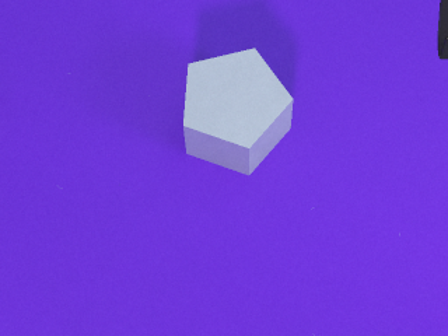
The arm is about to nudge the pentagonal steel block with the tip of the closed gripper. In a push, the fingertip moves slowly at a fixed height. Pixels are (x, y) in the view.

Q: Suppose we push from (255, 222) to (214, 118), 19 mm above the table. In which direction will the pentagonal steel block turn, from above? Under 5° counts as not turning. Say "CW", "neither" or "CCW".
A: CW
